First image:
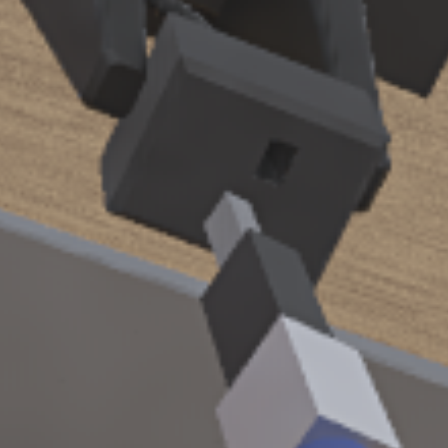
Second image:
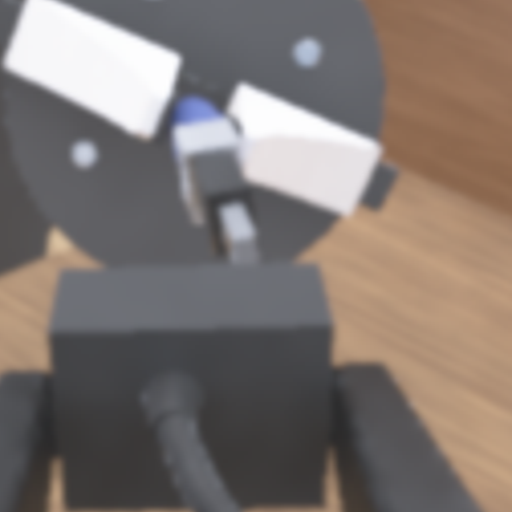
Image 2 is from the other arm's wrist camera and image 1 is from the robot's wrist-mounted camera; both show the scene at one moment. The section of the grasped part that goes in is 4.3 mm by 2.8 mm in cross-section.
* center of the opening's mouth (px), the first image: (276, 162)
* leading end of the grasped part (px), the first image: (226, 212)
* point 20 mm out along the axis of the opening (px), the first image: (305, 241)
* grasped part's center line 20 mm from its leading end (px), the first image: (266, 322)
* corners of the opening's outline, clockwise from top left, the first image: (272, 138), (298, 148), (280, 185), (254, 175)
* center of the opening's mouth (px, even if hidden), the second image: (172, 323)
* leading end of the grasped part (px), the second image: (245, 253)
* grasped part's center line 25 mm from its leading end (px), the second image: (220, 191)
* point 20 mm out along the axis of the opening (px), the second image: (173, 251)
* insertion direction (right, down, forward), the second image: [-0.03, 0.51, -0.86]
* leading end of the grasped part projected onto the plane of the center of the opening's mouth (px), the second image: (254, 324)
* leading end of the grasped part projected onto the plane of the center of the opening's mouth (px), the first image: (205, 137)

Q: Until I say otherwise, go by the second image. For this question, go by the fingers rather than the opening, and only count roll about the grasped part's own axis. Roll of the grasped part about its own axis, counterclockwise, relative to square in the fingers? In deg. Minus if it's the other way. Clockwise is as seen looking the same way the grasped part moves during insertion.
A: -32

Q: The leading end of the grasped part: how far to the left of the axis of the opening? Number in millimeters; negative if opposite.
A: -8.8

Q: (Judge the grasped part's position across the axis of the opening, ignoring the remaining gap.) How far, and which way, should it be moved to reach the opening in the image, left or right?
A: 8.8 mm left

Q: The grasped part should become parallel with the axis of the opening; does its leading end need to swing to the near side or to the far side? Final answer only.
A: far side

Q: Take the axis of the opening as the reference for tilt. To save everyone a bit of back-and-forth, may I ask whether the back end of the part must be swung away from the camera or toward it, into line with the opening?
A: Toward

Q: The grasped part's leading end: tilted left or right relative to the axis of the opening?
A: right

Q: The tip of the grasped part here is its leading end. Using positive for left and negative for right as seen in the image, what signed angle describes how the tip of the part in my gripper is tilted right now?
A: -5°

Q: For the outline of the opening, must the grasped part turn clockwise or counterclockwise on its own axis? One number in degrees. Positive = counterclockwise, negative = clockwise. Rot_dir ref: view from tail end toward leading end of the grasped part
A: 7

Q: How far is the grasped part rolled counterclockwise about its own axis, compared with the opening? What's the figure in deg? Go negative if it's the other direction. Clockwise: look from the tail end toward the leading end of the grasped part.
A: -7
